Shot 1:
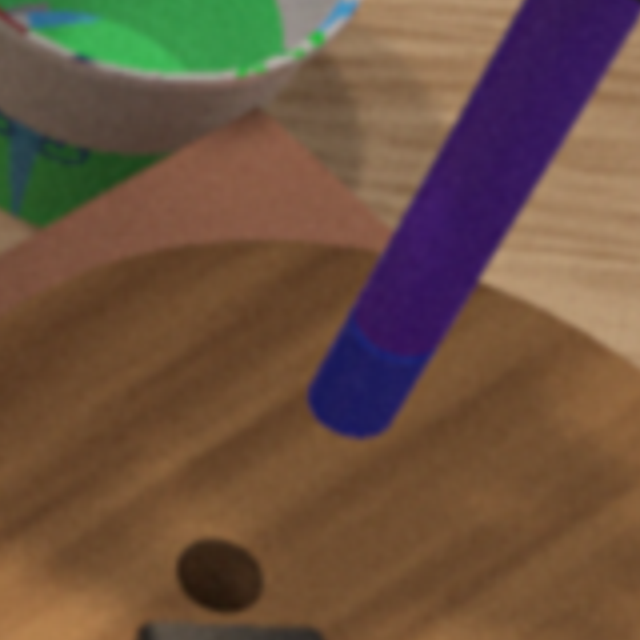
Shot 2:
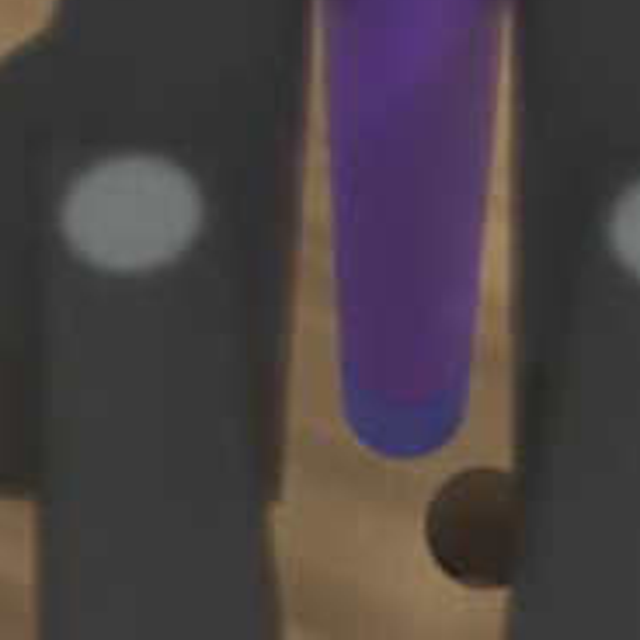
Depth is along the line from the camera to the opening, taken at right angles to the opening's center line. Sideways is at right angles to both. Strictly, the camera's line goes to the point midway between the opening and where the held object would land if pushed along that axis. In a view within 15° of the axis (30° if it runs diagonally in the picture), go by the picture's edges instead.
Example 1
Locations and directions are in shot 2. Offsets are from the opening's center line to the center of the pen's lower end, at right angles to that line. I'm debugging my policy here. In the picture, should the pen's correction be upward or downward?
Downward
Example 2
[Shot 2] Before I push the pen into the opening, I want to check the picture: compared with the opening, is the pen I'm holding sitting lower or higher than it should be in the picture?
higher
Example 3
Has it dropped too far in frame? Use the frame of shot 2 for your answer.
No
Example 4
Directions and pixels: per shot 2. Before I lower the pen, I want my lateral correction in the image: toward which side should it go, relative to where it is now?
The right.
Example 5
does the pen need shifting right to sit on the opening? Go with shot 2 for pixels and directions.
yes
